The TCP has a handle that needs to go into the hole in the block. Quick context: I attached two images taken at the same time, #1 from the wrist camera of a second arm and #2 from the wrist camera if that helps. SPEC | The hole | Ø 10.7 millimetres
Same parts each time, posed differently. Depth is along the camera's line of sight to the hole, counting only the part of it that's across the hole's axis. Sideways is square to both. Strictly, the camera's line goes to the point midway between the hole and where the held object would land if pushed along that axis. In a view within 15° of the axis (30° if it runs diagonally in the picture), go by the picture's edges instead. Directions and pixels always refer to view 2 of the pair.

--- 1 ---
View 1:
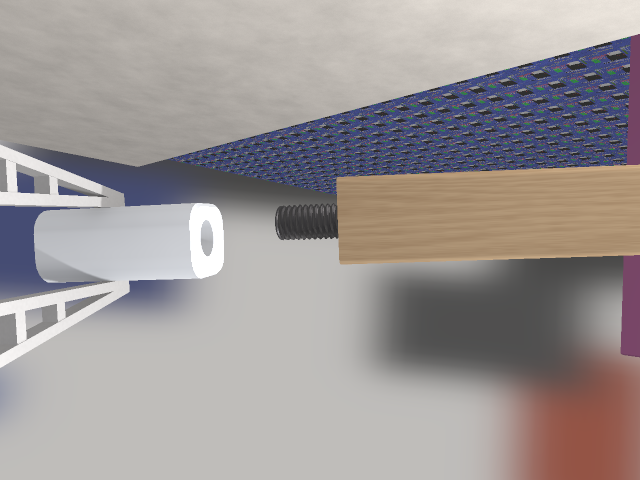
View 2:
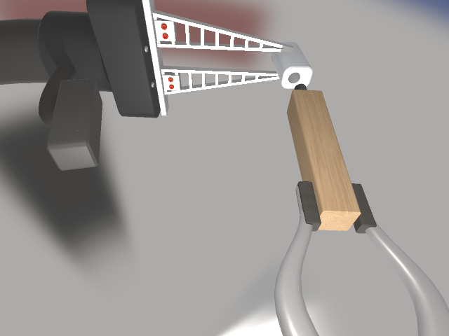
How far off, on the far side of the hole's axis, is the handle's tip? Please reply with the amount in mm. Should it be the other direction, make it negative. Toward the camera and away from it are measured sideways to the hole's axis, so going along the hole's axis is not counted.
-4

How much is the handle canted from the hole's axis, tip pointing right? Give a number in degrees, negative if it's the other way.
6

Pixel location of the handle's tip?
[300, 88]

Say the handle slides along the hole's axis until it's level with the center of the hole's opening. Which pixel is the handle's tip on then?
[293, 74]

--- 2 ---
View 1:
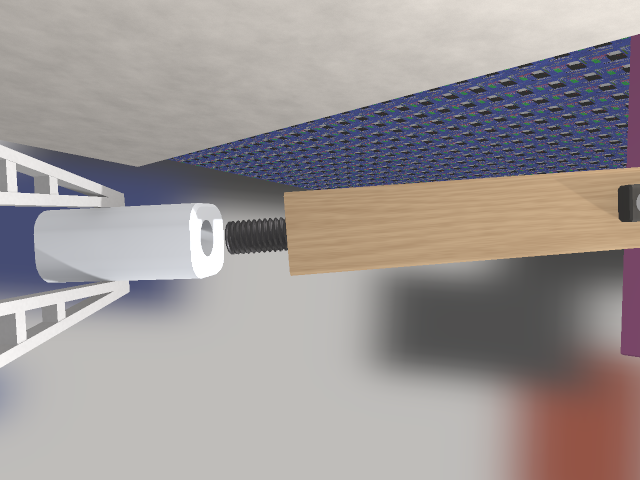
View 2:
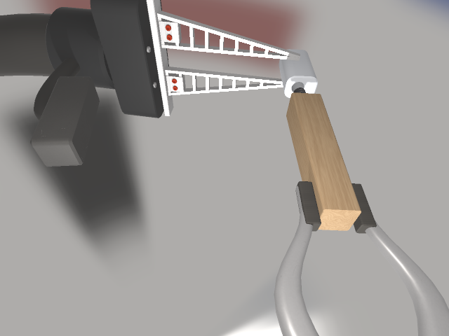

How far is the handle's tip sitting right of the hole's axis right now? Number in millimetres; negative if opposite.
0

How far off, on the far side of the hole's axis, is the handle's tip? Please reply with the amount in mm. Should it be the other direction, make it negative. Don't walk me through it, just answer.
0

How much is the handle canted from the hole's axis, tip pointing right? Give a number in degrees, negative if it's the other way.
-1

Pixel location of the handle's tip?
[299, 92]

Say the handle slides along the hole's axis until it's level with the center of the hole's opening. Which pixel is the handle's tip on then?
[297, 87]

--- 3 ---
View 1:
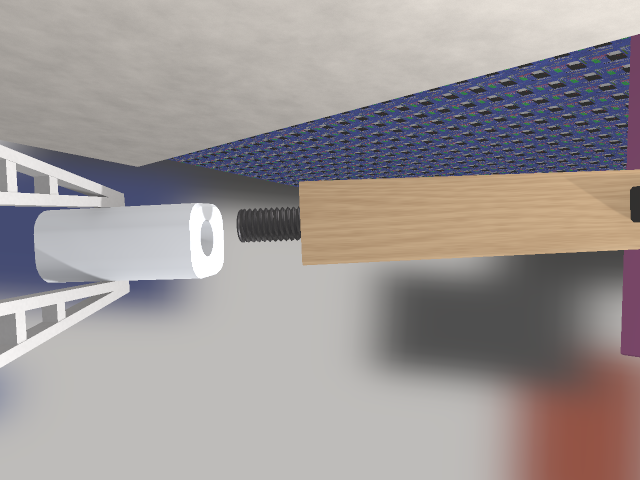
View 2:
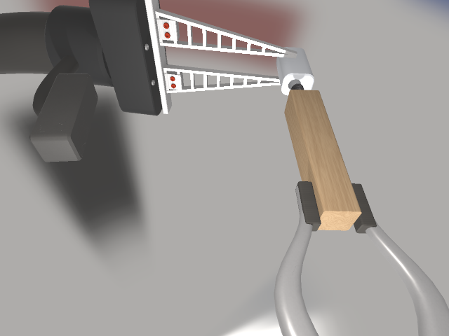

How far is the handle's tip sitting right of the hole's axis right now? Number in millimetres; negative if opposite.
1

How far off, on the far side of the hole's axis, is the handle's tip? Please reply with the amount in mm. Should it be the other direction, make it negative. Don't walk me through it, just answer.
-3

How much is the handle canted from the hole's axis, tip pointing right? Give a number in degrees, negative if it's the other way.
-1

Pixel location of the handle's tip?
[297, 88]

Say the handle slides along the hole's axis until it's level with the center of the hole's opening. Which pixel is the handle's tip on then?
[295, 81]
